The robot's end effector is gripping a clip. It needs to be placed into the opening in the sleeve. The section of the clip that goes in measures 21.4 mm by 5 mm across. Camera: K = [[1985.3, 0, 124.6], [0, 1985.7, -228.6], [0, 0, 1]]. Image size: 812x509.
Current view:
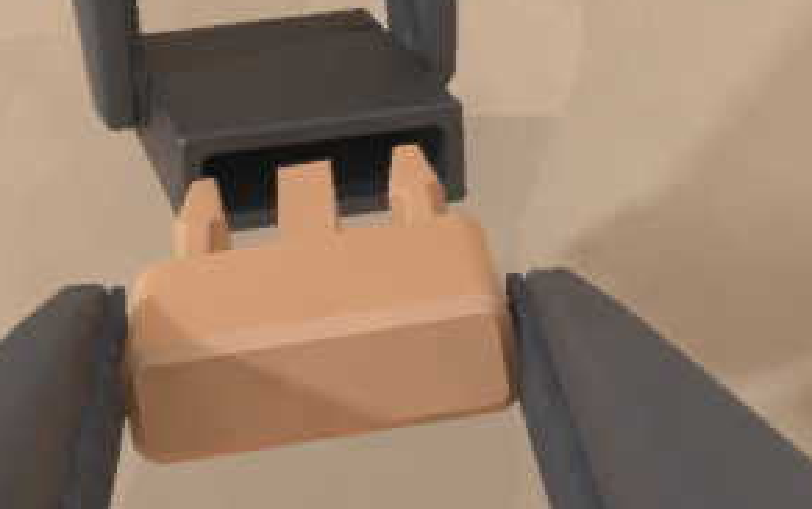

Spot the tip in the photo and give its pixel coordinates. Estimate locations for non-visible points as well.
x=309, y=191
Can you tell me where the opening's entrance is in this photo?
x=325, y=170
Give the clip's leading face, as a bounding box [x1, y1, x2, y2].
[190, 143, 428, 238]
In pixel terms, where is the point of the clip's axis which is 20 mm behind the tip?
x=313, y=275
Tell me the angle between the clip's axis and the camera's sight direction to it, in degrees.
18
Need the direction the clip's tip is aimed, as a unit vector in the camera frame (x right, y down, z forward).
[0.07, -0.10, 0.99]
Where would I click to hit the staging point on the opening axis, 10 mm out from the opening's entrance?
x=356, y=213
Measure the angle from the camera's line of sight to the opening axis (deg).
25
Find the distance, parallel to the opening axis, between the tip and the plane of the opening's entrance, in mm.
9 mm
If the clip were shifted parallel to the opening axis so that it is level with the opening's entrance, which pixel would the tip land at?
x=284, y=155
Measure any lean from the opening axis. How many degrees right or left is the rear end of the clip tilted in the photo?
13° left.
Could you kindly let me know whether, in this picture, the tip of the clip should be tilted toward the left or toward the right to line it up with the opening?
The tip should be tilted toward the left.
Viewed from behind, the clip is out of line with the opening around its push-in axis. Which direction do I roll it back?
Clockwise
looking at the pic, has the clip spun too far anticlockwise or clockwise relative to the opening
anticlockwise
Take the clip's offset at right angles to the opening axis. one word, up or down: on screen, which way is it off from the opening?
up
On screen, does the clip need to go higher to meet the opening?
No
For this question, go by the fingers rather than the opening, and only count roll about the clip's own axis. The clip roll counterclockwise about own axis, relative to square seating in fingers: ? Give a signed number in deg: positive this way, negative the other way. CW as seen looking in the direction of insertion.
8
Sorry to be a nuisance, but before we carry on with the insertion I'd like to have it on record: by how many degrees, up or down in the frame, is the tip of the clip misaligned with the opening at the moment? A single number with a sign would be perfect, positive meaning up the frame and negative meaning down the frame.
-4°
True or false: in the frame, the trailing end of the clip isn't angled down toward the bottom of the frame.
True
